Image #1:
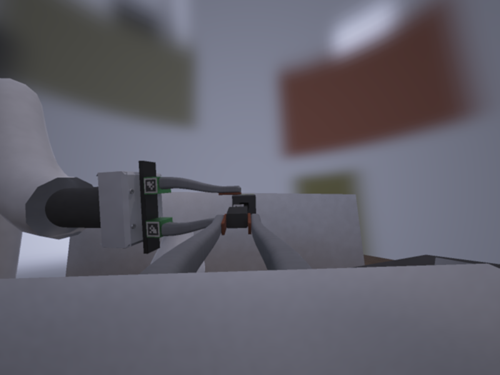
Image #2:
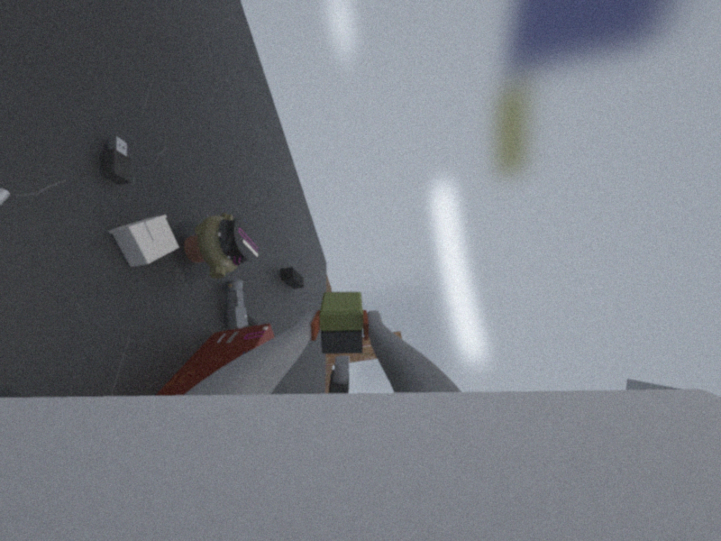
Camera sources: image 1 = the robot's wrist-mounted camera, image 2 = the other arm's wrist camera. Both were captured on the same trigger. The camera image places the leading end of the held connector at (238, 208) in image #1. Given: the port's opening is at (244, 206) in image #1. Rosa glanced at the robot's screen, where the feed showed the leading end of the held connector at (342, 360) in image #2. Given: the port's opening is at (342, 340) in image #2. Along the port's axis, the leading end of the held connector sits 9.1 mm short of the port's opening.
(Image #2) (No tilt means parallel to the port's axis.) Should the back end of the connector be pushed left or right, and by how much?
Right, 7°
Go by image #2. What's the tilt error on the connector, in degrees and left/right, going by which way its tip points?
7° right
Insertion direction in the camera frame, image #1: [-0.06, -0.02, 1.00]
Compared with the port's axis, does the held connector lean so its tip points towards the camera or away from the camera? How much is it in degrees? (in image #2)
Away, 2°
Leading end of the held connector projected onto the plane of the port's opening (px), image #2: (342, 346)
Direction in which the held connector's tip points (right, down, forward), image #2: [0.12, -0.92, -0.38]
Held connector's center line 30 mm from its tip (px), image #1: (237, 220)
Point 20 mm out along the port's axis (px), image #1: (244, 210)
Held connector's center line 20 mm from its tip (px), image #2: (338, 389)
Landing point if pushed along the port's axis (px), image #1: (238, 207)
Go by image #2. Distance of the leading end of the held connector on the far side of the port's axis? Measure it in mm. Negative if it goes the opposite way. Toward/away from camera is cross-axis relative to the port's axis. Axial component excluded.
-5
